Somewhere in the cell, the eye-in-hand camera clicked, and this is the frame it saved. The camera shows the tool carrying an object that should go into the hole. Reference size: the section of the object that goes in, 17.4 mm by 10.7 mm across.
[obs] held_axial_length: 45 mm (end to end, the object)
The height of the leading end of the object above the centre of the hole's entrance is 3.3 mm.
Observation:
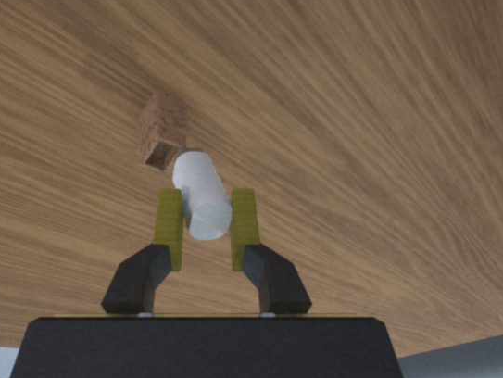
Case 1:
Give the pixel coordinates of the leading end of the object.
[188, 162]

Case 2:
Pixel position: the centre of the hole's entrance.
[162, 156]

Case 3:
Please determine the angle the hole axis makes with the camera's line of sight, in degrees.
46

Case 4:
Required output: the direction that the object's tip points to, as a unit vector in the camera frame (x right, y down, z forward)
[-0.24, -0.60, 0.76]

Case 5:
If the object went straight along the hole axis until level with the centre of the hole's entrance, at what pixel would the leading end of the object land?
[188, 157]

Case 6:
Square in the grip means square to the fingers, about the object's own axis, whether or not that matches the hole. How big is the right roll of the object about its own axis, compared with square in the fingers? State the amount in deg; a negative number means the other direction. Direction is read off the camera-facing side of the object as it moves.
11

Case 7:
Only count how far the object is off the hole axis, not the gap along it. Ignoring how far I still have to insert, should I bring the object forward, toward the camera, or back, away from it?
I should bring it forward.

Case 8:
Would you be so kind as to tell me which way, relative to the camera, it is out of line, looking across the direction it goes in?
Away from the camera

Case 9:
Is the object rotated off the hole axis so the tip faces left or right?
Left

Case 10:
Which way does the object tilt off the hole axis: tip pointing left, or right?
Left

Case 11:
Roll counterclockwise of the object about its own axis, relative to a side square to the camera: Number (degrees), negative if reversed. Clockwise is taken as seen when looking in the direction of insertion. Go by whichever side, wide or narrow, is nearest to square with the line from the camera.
-27

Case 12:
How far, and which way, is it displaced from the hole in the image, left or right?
13.0 mm right

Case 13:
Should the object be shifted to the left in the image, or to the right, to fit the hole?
It should be shifted to the left.

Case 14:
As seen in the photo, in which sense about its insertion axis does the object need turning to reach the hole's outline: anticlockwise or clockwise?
clockwise

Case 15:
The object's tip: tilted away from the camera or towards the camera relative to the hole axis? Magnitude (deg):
15 deg away

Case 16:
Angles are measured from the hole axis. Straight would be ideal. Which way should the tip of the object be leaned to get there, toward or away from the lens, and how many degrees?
Toward the lens, 15°
